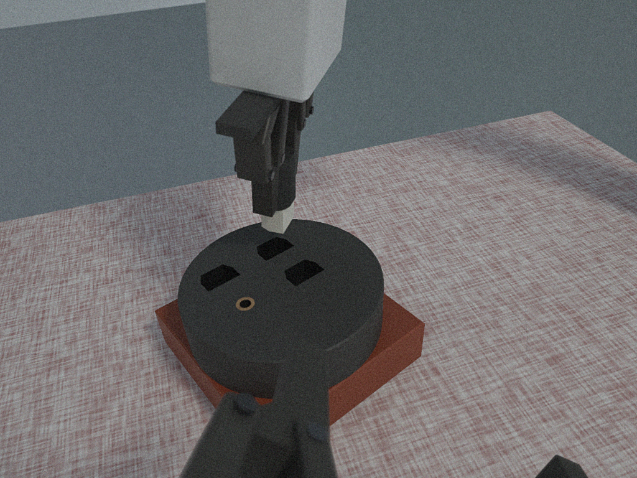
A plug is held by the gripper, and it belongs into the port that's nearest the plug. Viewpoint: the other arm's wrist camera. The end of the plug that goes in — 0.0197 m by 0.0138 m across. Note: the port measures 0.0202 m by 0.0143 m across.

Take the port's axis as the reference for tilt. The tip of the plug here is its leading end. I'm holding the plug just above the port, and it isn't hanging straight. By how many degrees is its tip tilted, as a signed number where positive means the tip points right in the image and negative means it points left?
-5°
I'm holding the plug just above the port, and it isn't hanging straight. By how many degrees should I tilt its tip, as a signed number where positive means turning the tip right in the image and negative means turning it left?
5°
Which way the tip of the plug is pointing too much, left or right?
It points too much to the left.
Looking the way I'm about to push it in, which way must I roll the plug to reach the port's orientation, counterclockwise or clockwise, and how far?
Clockwise, 35°.
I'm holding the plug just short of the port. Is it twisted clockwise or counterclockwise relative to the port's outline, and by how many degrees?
Counterclockwise, 35 degrees.
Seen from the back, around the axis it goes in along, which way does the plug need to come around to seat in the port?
Clockwise
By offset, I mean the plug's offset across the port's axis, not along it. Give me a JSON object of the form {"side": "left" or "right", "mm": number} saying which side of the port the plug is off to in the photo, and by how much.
{"side": "right", "mm": 4.1}
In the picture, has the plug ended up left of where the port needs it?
No
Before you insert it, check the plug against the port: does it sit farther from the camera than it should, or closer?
Farther
